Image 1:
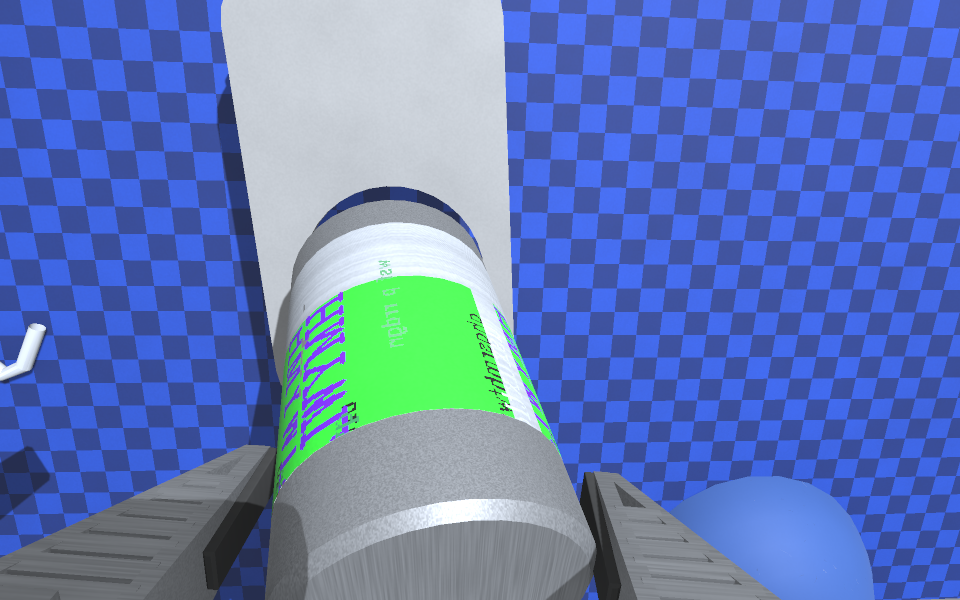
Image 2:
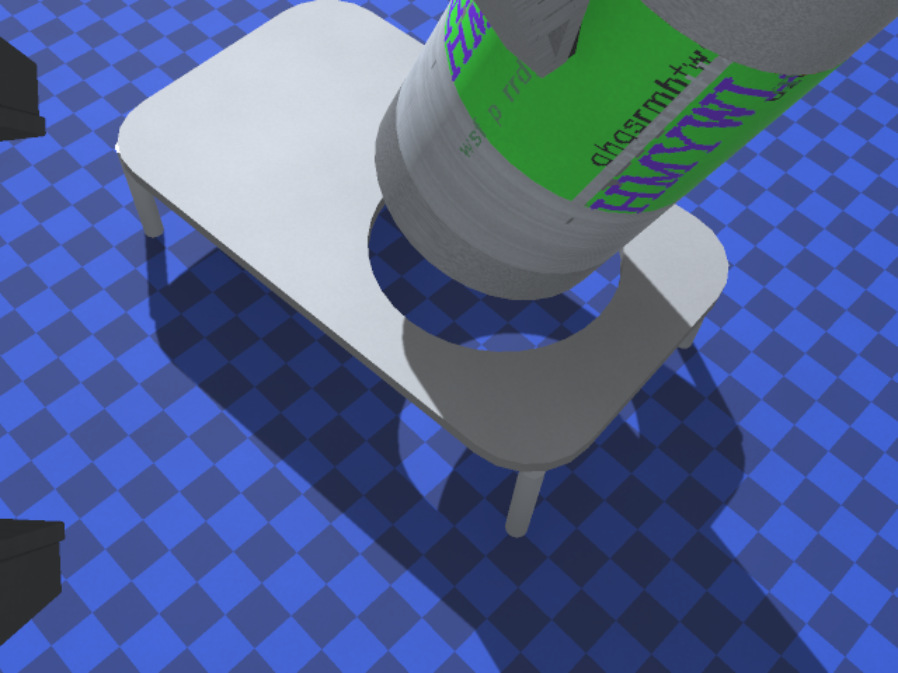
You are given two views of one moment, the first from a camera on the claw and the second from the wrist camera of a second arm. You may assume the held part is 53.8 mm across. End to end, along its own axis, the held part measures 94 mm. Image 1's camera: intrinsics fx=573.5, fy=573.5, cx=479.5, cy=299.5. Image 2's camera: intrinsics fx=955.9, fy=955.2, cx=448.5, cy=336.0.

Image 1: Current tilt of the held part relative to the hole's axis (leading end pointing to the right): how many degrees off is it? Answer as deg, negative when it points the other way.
-8.5
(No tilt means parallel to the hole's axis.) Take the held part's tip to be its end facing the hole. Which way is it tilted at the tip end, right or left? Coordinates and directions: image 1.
left
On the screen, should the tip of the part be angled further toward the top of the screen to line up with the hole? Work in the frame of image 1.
No
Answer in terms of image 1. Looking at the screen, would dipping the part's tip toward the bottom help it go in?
Yes
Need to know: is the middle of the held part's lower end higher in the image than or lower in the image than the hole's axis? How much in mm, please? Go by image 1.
higher, 3 mm
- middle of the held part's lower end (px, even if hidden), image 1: (390, 281)
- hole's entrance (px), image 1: (394, 277)
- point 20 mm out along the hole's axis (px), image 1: (389, 294)
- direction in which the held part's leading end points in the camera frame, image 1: [-0.21, -0.59, 0.78]
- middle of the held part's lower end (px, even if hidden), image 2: (493, 186)
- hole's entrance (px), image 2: (496, 242)
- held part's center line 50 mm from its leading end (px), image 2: (625, 31)
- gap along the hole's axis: 16 mm
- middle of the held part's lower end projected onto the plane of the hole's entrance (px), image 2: (487, 235)
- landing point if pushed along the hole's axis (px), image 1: (394, 269)
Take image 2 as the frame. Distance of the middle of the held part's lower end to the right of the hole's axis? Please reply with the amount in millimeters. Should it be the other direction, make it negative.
-2
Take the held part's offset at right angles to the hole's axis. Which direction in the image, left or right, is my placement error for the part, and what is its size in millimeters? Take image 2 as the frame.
Left, 2 mm
